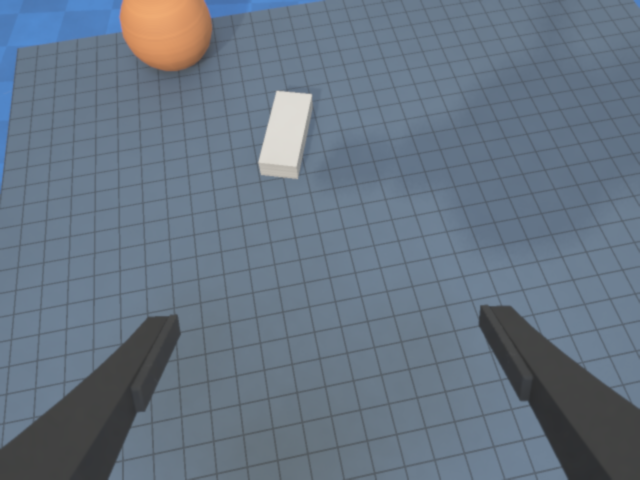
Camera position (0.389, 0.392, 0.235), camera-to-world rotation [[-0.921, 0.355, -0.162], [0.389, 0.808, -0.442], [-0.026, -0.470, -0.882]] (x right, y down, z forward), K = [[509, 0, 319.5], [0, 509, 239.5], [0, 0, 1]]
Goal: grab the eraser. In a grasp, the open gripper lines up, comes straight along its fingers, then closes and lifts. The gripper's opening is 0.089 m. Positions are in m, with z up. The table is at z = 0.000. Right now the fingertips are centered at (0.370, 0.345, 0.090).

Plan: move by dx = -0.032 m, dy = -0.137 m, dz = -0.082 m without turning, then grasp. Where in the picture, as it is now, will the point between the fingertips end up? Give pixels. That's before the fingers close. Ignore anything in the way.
(287, 134)

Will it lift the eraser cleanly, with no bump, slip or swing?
Yes
